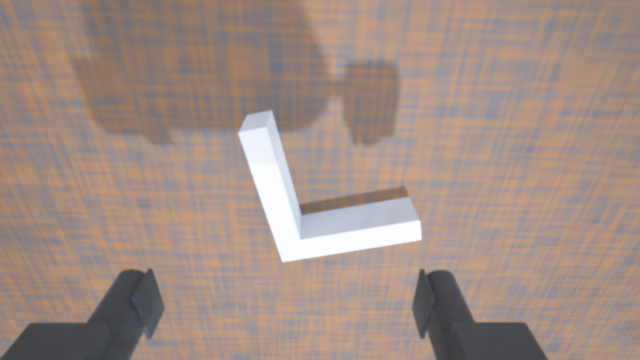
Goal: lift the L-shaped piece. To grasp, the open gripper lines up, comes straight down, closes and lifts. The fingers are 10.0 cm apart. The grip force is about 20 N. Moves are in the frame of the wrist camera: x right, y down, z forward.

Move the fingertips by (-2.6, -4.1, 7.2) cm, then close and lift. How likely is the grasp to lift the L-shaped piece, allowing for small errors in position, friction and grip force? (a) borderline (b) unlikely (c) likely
c

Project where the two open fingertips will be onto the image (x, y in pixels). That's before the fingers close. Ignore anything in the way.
(172, 182) and (338, 183)

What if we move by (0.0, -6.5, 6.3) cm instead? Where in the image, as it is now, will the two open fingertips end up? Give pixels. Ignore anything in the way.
(210, 139) and (385, 141)

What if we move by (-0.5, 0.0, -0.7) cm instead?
(138, 294) and (408, 294)

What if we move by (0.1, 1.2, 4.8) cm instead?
(203, 282) and (392, 283)
